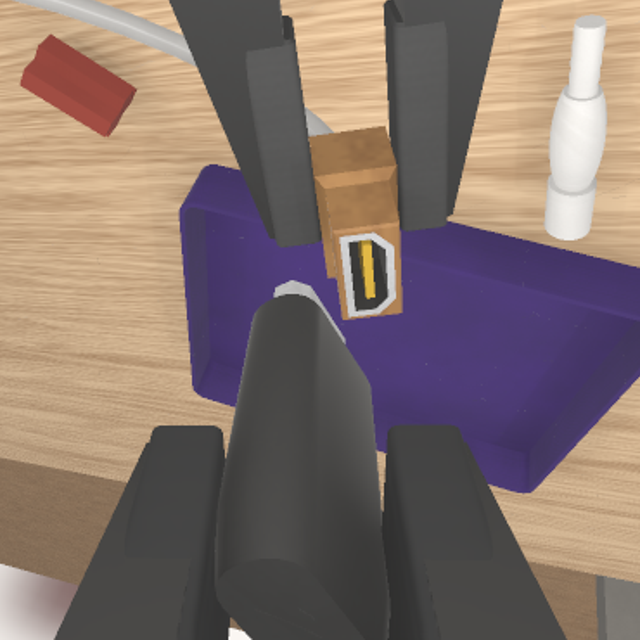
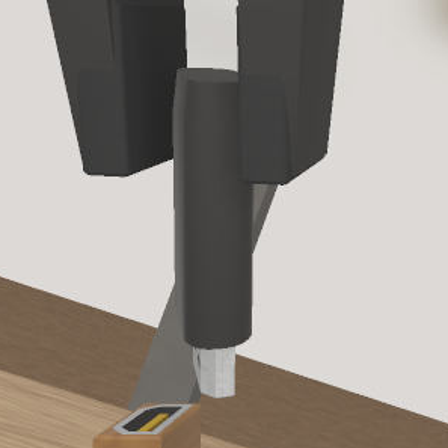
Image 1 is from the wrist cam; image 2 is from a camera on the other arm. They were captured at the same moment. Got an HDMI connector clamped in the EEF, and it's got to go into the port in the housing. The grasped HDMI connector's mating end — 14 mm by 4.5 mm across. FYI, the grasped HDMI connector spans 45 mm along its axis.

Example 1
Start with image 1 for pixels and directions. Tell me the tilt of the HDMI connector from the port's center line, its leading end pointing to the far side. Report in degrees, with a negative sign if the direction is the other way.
16
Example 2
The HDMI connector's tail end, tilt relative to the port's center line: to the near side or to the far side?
near side
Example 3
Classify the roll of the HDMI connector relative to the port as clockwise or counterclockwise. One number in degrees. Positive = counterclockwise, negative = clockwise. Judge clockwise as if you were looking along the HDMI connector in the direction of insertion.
23
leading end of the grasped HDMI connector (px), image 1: (314,318)
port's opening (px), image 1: (369,276)
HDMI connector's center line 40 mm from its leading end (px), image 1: (304,571)
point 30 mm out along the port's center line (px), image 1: (406,464)
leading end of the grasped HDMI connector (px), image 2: (212,375)
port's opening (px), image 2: (151,418)
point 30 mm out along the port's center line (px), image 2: (155,218)
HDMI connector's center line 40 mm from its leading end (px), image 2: (212,114)
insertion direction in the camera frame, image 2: [-0.01, 1.00, -0.04]
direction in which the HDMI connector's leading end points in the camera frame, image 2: [-0.07, 0.97, 0.24]
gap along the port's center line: 0.0062 m
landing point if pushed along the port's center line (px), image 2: (211,417)
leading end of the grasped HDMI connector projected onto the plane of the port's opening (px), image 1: (311,286)
